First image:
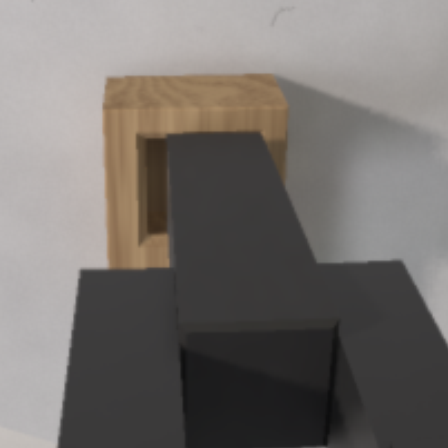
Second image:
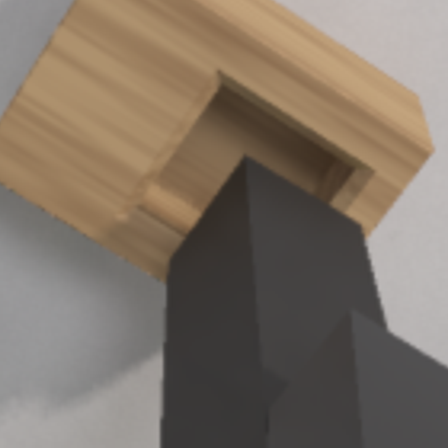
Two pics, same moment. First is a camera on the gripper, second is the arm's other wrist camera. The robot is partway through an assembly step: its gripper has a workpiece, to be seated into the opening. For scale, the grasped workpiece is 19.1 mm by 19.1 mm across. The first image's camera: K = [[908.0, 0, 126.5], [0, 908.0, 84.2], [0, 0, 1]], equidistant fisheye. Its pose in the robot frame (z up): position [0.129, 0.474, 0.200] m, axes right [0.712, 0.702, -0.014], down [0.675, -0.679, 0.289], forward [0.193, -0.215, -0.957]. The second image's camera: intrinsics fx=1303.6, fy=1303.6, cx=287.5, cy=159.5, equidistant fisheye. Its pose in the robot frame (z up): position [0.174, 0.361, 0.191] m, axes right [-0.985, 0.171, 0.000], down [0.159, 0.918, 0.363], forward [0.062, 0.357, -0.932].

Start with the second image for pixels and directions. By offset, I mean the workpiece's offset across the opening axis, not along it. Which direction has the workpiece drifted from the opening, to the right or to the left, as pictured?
It has drifted to the right.
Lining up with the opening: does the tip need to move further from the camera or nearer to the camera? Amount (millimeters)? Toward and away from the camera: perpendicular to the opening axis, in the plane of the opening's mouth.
Nearer, 4.7 mm
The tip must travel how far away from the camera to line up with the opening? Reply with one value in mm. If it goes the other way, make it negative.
-4.7
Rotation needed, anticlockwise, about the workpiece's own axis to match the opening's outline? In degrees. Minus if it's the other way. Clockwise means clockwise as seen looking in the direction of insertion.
0
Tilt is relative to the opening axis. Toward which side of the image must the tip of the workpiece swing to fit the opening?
Right
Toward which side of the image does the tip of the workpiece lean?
Left
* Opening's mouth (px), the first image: [199, 190]
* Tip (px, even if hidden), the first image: [213, 176]
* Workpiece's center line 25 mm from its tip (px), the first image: [222, 221]
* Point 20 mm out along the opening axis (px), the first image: [206, 232]
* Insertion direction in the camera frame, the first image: [0.01, -0.29, 0.96]
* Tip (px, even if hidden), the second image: [263, 240]
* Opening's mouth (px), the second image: [244, 194]
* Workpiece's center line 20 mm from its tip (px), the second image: [271, 312]
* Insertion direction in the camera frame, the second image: [0.00, -0.36, 0.93]
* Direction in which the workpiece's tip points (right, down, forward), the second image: [-0.06, -0.39, 0.92]
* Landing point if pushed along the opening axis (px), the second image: [264, 226]
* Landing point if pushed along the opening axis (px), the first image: [211, 168]
